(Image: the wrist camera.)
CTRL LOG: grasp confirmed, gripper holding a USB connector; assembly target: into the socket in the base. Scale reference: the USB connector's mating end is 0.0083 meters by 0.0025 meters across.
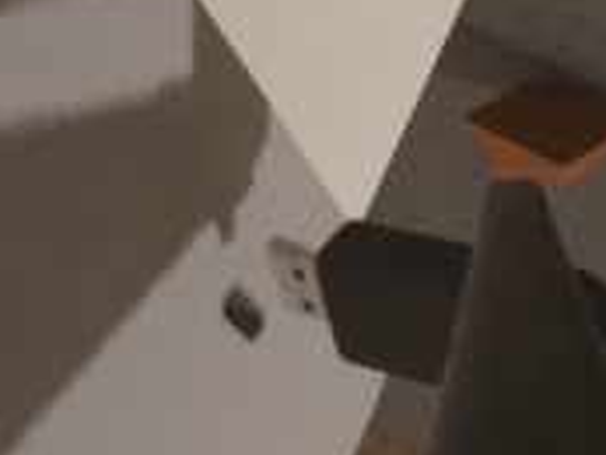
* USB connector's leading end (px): (281, 273)

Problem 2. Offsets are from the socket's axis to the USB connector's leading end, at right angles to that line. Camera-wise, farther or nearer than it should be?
Nearer

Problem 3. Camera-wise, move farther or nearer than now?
Farther

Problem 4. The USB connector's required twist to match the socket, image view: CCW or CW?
CCW

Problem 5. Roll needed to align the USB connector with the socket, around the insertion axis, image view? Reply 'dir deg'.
ccw 26
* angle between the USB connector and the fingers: 59°
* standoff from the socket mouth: 7 mm
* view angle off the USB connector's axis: 55°
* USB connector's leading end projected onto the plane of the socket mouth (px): (217, 254)
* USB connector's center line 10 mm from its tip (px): (374, 297)

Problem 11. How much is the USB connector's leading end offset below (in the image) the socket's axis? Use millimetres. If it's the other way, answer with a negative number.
-5
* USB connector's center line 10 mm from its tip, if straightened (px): (380, 303)
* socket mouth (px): (243, 314)

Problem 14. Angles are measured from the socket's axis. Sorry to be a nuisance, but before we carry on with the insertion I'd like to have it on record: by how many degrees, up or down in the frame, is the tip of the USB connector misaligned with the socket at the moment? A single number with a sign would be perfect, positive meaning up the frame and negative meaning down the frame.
-2°

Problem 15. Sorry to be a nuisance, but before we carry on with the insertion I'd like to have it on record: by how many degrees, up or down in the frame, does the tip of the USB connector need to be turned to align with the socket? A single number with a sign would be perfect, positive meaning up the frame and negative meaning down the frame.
+2°
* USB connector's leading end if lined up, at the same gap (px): (304, 333)

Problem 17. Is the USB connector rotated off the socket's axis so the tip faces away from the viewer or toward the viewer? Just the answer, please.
away
